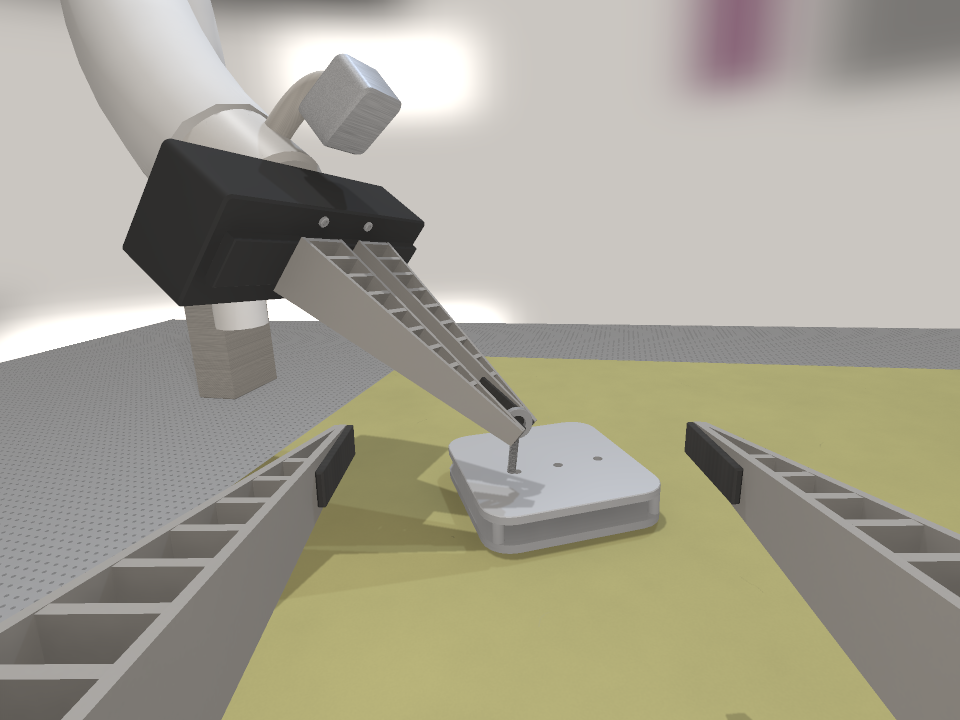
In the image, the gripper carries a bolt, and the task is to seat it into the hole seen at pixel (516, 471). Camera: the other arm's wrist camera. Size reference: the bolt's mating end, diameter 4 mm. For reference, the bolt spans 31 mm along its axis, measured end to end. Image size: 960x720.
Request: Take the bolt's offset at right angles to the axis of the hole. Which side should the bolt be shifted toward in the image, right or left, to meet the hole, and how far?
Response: Right, 2 mm

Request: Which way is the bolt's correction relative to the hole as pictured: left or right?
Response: Right

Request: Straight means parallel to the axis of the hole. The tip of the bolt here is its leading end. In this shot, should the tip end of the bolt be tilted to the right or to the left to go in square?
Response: It should be tilted to the right.

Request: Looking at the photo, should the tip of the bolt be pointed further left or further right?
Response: It should be pointed further right.

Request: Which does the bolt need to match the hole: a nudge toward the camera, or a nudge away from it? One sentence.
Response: It needs a nudge away from the camera.

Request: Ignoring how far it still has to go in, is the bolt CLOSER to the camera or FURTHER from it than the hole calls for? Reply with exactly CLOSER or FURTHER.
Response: CLOSER
